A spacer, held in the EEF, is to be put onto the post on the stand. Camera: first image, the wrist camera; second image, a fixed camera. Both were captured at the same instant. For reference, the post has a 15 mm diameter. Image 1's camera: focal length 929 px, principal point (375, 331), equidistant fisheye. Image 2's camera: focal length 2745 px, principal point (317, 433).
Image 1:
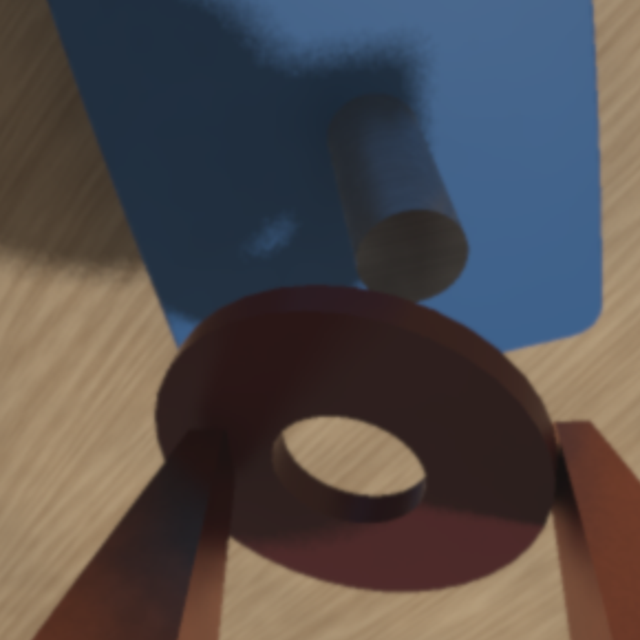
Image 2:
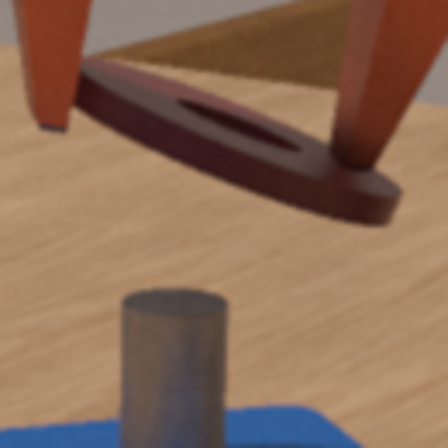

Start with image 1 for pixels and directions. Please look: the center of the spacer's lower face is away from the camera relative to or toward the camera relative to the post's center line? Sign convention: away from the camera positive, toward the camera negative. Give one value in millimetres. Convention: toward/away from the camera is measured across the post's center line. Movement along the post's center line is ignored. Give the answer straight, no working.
14.2

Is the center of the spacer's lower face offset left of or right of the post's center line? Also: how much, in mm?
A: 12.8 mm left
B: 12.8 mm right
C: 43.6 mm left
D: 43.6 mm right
A

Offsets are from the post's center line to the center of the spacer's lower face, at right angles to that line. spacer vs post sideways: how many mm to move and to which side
12.8 mm, right

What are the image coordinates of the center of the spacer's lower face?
(356, 444)

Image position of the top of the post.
(412, 257)

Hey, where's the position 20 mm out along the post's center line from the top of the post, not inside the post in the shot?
(444, 358)

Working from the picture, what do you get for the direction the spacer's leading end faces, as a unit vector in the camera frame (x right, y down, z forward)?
[0.21, -0.63, 0.75]

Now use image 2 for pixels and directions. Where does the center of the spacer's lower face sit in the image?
(226, 157)

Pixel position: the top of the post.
(175, 301)

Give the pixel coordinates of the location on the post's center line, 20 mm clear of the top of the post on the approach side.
(178, 161)

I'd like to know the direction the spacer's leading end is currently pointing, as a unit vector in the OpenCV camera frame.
[-0.38, 0.90, 0.21]

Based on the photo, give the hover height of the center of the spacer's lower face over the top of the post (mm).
16.8 mm

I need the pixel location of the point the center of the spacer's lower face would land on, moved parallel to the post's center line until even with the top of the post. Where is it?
(223, 270)

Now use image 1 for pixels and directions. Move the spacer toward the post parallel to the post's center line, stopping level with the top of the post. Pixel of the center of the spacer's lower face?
(340, 358)
